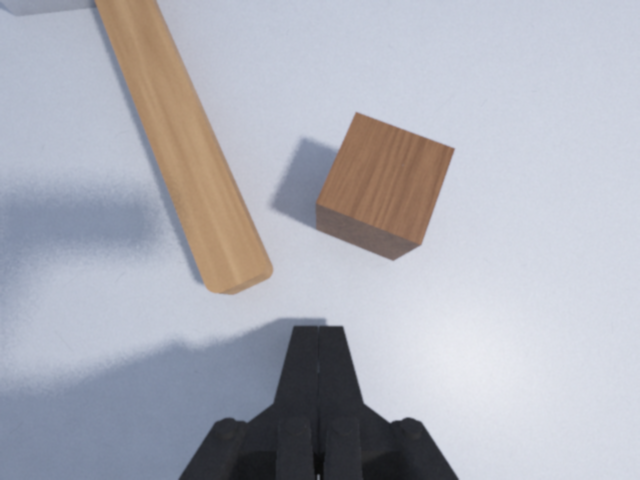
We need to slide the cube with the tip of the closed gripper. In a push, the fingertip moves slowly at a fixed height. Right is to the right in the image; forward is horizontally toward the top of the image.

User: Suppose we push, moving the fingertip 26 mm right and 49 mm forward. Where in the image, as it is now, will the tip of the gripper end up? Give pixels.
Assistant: [378, 231]

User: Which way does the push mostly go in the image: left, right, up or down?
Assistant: up

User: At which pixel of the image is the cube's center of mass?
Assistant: [376, 194]

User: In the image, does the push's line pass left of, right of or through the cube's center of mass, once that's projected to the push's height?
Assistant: Right of it

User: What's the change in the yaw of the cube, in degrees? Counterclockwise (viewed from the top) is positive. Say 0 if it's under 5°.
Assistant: 23

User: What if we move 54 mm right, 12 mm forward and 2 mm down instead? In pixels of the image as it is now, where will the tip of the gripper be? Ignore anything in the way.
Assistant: [449, 320]
